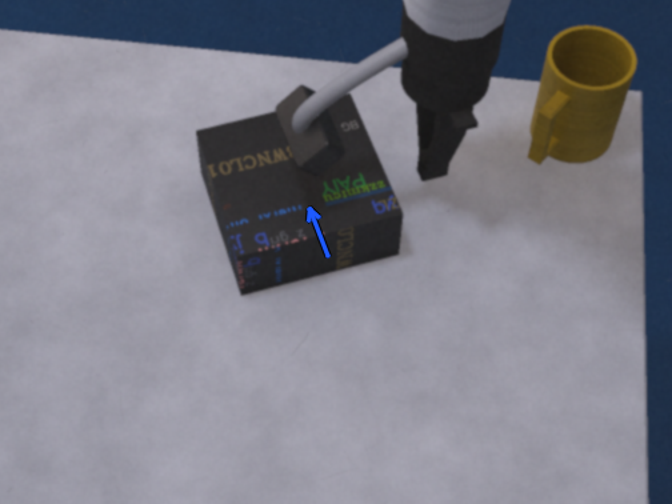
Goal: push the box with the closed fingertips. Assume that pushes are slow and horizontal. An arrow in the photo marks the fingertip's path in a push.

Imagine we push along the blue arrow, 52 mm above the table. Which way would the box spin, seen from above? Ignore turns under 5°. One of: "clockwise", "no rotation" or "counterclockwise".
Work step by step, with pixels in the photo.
The push goes from [327, 256] to [309, 209].
In the photo, it goes mostly up.
The center of mass is at [296, 192]. Projected to the push's height, it's at [296, 174].
The push's line passes through the center of mass.
Pushing up, through the center of mass, slides it with almost no turn.
Answer: no rotation
